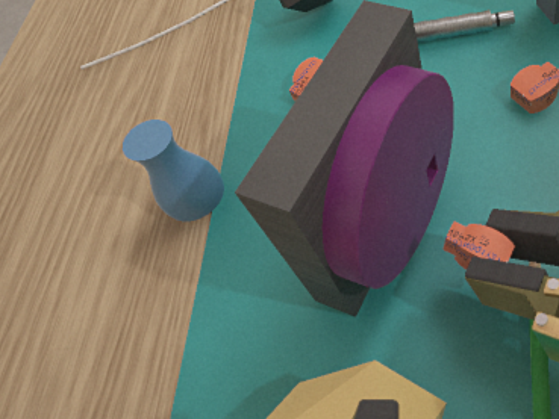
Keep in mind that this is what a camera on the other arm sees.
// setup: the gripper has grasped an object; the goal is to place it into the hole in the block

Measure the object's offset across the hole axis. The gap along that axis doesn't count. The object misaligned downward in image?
Yes
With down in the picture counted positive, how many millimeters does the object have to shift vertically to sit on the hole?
-26.9 mm
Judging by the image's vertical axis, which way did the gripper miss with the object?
Down
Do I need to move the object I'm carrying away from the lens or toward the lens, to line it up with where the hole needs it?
I need to move it away from the lens.
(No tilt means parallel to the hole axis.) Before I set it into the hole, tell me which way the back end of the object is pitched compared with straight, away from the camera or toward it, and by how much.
Away from the camera by 8°
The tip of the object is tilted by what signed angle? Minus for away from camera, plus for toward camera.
+8°
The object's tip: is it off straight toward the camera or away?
Toward, by 8°.
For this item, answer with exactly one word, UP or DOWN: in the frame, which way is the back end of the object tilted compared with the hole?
DOWN
